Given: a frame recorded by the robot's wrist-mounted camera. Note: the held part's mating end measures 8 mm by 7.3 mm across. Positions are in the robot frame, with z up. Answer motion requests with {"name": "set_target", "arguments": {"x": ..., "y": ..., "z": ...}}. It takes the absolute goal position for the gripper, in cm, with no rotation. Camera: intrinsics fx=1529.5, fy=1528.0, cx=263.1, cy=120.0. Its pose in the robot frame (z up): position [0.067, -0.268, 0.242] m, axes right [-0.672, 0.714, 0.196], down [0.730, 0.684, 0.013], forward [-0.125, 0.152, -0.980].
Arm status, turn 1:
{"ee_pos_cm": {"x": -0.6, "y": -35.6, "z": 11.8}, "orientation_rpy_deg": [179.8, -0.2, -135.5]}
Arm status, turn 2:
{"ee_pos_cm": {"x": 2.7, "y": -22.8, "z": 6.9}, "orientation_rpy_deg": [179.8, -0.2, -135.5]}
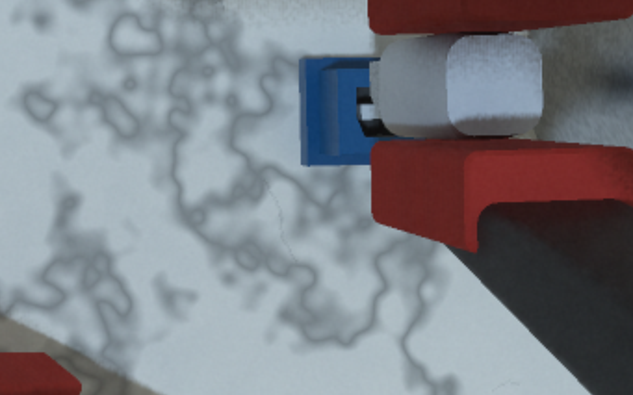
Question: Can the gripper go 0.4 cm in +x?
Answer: {"name": "set_target", "arguments": {"x": 3.1, "y": -22.8, "z": 6.9}}
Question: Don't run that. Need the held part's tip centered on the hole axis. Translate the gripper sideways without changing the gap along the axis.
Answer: {"name": "set_target", "arguments": {"x": 2.6, "y": -22.2, "z": 6.9}}
